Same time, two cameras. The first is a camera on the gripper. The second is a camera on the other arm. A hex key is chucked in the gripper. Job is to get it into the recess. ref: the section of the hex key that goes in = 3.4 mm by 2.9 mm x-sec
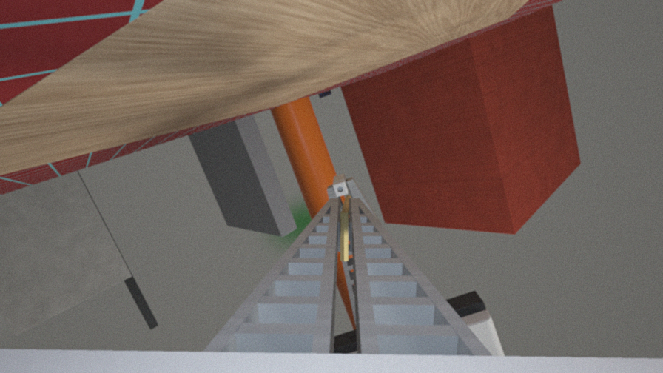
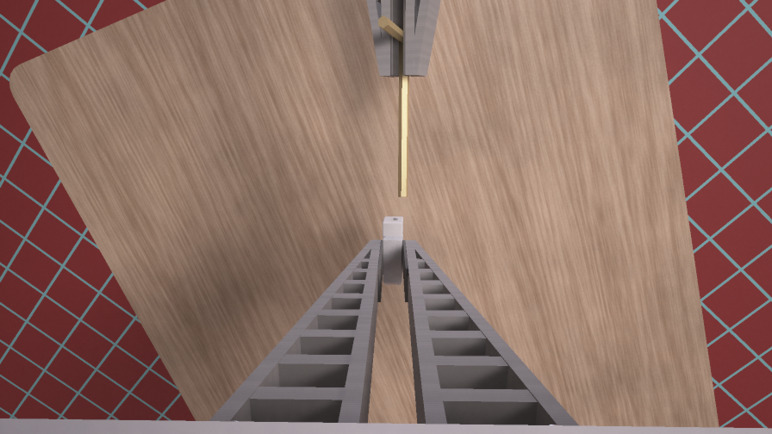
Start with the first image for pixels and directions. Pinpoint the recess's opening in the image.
[340, 189]

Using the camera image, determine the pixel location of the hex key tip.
[348, 197]

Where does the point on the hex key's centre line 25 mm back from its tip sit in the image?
[346, 205]

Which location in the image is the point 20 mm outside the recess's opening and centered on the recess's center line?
[339, 199]

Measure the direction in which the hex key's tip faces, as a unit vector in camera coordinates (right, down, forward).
[0.08, -0.11, 0.99]

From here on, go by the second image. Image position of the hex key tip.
[402, 196]

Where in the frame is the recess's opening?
[393, 219]

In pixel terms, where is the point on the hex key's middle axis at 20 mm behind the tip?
[403, 135]

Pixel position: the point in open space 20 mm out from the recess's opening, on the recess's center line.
[392, 161]

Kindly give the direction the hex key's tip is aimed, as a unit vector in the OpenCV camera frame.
[0.00, 0.99, 0.15]

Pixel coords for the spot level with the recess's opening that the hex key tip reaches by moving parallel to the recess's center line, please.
[402, 222]

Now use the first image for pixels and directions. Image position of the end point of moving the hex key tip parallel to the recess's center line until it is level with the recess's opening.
[348, 193]

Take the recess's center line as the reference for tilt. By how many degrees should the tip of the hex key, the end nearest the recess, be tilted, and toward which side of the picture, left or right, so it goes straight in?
3° to the left

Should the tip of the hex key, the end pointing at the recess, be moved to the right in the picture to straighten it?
No

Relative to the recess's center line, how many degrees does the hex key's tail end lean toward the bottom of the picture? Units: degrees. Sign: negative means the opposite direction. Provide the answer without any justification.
-8

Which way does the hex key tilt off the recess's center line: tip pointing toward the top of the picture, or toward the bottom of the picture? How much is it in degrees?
8 degrees down

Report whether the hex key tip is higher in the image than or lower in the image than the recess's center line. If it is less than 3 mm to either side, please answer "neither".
neither

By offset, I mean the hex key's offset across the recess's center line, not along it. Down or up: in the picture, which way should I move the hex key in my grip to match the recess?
up

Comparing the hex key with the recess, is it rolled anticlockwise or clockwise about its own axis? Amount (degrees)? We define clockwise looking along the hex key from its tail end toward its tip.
Hard to tell from this view: probably between 42 degrees clockwise and 2 degrees clockwise. I'd look again from closer, or from another side.
